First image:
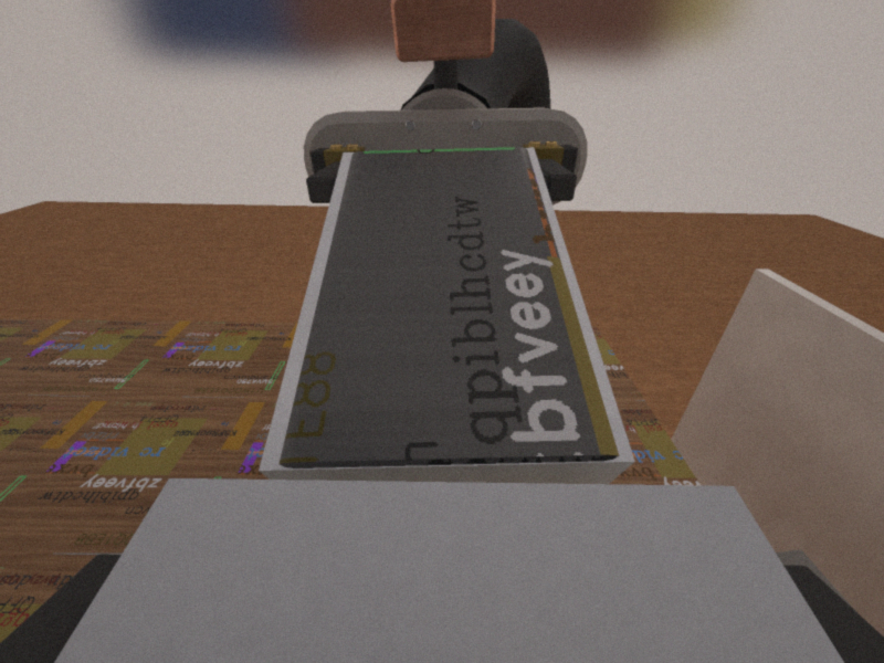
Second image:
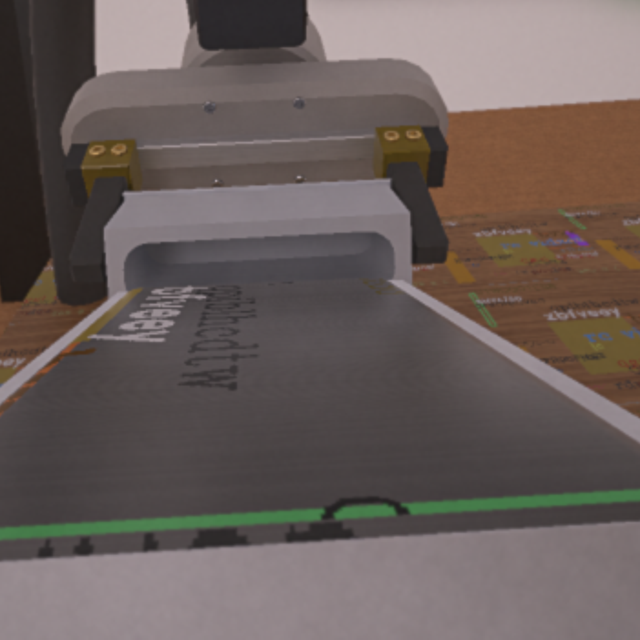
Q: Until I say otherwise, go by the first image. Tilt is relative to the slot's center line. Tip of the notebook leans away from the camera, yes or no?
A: Yes
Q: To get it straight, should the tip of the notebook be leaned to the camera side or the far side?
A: Lean it 15° to the camera side.
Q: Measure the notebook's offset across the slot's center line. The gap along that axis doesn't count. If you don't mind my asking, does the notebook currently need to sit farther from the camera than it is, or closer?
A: closer
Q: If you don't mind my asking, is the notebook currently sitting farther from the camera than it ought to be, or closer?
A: farther
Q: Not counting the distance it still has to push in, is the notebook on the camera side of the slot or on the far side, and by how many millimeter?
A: On the far side, 8.0 mm.
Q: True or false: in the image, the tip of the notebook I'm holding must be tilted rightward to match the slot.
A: False
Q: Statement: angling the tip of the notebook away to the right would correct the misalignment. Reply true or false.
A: false
